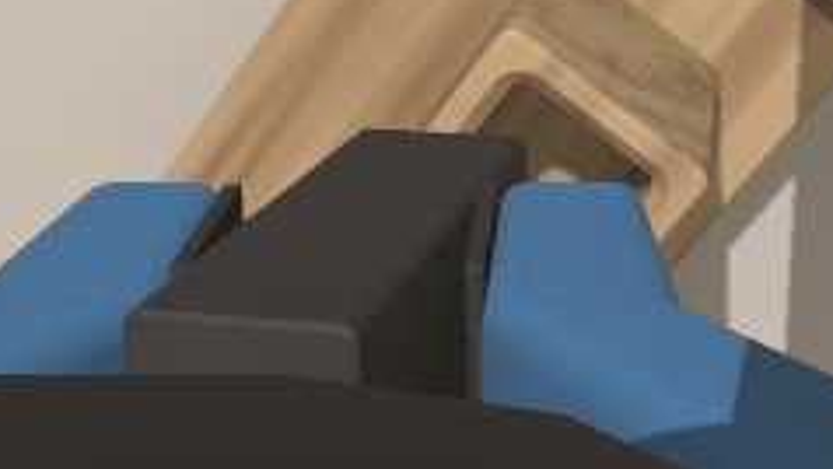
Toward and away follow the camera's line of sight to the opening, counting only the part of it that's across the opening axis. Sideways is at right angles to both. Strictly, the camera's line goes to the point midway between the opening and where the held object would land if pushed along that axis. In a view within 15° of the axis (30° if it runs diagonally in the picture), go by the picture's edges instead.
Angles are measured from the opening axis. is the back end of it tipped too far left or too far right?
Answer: left

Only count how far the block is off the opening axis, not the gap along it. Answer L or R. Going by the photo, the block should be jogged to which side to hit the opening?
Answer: R

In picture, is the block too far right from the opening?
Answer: No

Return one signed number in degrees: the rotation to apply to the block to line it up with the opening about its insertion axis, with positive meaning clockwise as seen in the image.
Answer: 37
